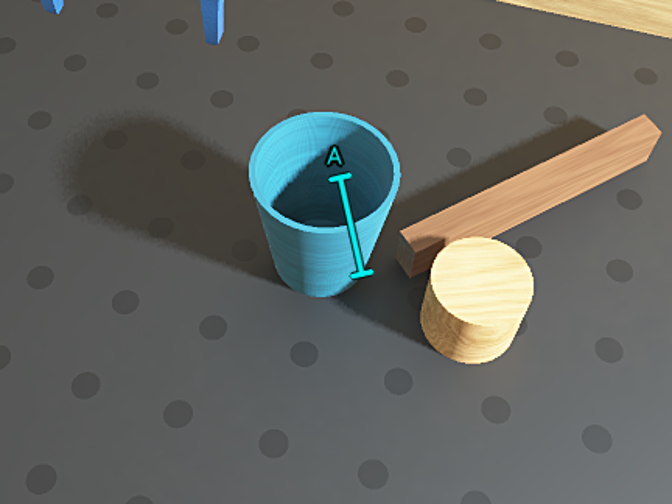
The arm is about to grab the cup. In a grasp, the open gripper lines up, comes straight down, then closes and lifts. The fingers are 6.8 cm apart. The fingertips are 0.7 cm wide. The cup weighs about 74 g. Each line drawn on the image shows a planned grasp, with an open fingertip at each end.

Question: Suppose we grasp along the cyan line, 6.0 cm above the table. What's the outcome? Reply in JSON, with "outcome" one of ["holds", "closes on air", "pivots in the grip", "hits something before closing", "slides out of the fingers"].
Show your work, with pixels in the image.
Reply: Open fingertips: (340, 177) and (361, 274)
Way in: clear.
The fingers overlap it by 3.4 cm from their tips.
Width at the pads: 0.7 cm
Once gripped, the pads press on it head-on.
Weight: about 74 g
Center of mass: (321, 219), 3.8 cm horizontally from the middle of where it's gripped
The pads can hold that.
Answer: {"outcome": "holds"}
